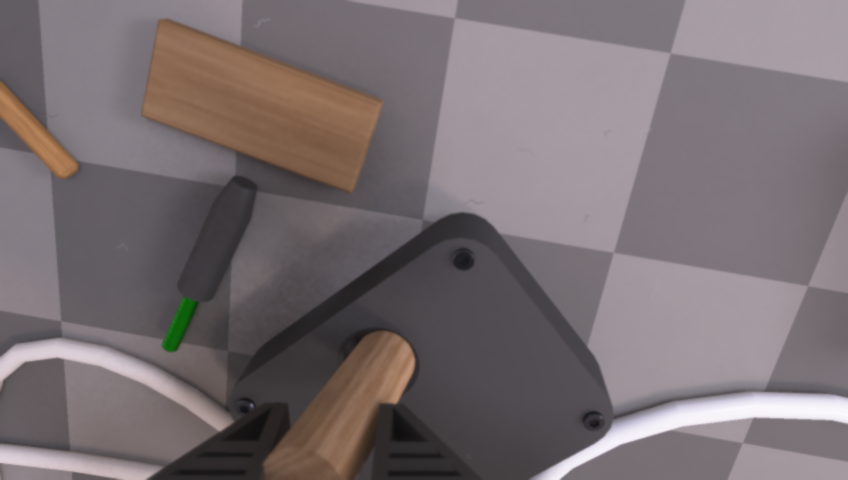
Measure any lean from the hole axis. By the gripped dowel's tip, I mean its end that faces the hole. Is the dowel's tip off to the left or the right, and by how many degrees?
The right, 9°

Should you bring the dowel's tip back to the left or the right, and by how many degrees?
The left, 9°

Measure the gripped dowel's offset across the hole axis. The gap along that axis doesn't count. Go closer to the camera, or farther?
Farther.

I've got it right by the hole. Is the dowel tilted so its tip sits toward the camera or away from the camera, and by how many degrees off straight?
Tip away from the camera, 6°

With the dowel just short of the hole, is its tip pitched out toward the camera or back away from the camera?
Back away from the camera

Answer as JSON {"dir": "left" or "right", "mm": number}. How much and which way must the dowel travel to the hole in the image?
{"dir": "left", "mm": 1.1}
